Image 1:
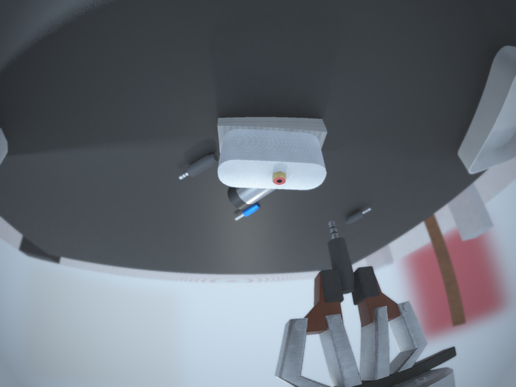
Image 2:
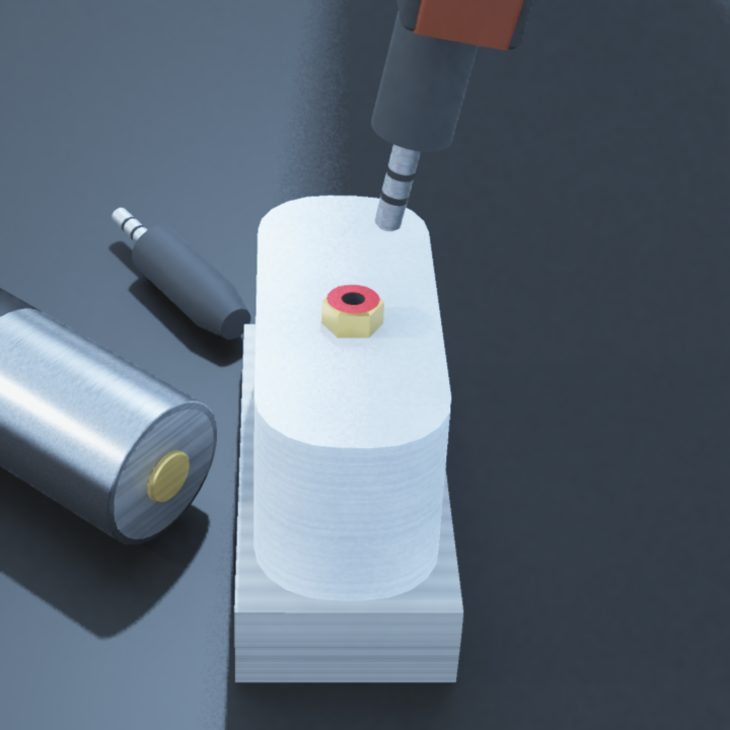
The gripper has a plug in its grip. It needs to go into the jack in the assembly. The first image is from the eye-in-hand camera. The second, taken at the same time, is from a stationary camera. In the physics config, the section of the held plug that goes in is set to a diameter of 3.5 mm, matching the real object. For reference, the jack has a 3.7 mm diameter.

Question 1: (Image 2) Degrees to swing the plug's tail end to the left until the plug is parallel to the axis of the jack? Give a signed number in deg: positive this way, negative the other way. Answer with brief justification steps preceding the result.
Tip at [386, 226]
20 mm back along its center line: [422, 87]
If it were straight, that would be at [394, 84]
The difference has a component of 28.7 px to the right
At about 8.2 px/mm, that's 28.7 / 8.2 = 3.5 mm
Its tail end leans asin(3.5 / 20) = 10° that way, so its tip points to the left
So: 10

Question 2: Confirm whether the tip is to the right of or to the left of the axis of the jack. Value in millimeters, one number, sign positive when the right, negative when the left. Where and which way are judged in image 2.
4.2

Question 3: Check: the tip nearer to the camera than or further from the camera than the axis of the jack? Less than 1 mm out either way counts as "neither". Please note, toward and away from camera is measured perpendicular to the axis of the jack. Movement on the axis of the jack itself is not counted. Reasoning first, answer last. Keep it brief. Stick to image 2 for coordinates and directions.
Image 2: tip at [386, 226], jack at [353, 298]
Image 1: tip at [331, 222], jack at [279, 181]
Let g be the gap along the axis, d the offset away from image 2's camera, and s the offset to the right in image 2
s ≈ 4.2 mm
In image 2 it looks 9.4 mm out along the axis: 0.84 g + 0.54 d - 0.01 s = 9.4
In image 1 it looks 29.2 mm across the axis (right is positive): -0.97 d + 0.23 s = 29.2
Solving: g = 30.0 mm, d = -29.1 mm
So: Nearer

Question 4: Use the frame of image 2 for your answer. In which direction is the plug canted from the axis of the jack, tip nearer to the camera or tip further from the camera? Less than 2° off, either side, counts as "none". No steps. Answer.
none

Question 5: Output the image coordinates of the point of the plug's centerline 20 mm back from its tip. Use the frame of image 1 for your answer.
[338, 252]

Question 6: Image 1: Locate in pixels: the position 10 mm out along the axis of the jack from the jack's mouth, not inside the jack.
[280, 194]

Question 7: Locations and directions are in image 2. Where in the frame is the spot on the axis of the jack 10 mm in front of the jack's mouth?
[355, 242]

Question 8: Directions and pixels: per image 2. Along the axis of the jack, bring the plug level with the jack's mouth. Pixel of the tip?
[376, 413]

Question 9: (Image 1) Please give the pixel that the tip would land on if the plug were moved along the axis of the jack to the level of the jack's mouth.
[323, 181]
